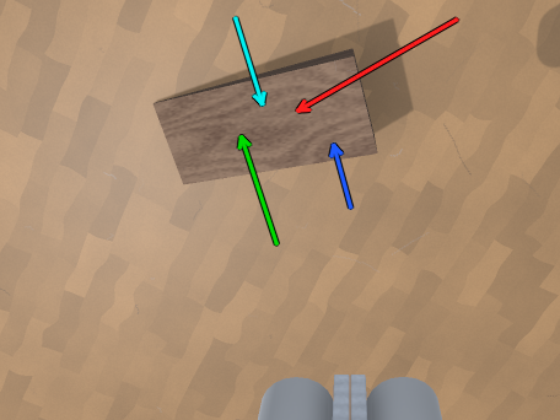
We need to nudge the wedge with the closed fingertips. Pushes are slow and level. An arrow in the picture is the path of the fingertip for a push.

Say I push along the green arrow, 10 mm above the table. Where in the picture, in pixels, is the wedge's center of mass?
(290, 116)

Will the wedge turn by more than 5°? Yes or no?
Yes
